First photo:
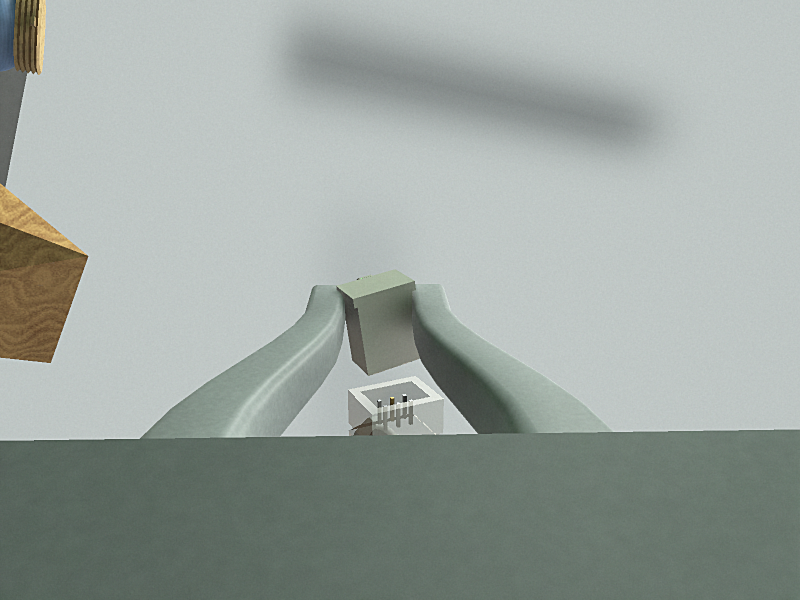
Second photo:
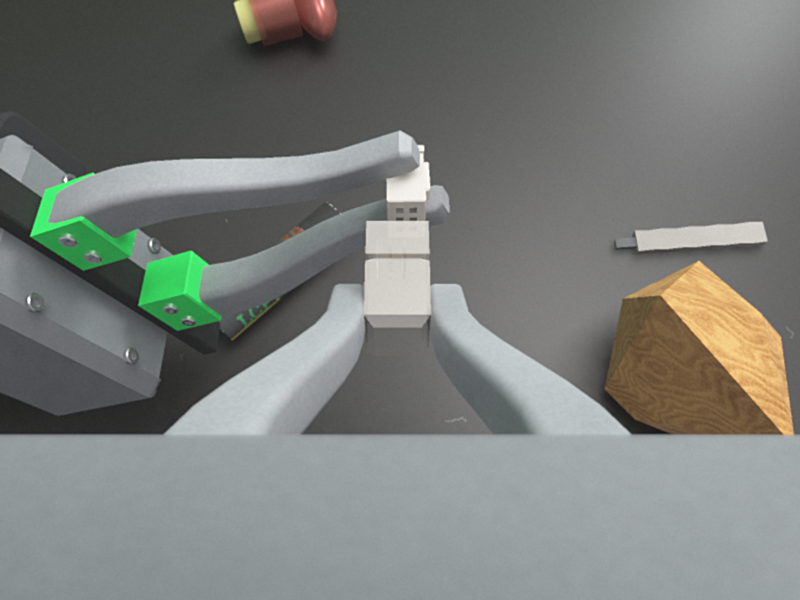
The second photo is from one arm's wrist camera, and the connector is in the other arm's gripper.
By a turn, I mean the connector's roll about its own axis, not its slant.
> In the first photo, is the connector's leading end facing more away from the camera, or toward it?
away

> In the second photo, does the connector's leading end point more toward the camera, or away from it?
toward

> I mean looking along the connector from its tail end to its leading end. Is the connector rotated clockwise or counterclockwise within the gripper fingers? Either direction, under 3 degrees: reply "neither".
counterclockwise

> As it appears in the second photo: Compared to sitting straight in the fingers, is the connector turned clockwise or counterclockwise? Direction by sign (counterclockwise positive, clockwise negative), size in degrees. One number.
-24

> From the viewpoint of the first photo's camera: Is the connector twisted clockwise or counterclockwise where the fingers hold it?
counterclockwise
